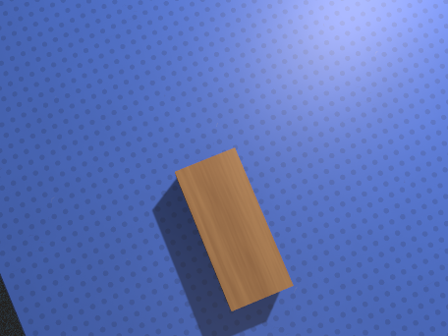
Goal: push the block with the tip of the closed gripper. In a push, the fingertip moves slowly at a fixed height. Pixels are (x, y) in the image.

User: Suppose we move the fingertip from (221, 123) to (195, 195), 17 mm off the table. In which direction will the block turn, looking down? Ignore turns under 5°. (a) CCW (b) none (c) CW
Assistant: a
